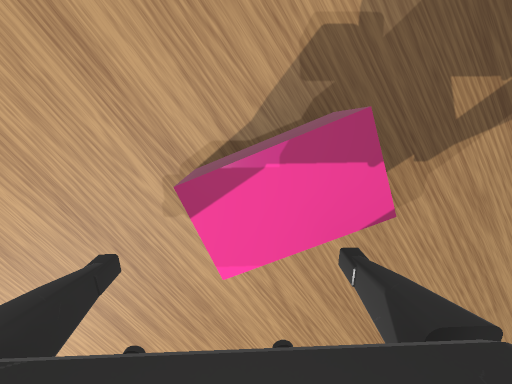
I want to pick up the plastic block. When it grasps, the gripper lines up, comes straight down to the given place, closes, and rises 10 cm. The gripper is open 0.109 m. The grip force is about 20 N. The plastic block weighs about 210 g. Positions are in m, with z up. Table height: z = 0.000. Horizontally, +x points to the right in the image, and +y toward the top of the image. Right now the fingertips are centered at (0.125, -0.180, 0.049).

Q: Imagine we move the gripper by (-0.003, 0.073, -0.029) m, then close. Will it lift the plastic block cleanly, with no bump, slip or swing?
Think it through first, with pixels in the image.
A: Open fingertips: (119, 110) and (325, 108)
Their height above the table: 0.020 m
Way in: a finger hits the plastic block at (346, 116).
Answer: No

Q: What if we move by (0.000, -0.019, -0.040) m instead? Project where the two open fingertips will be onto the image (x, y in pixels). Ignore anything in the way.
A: (157, 252) and (313, 248)
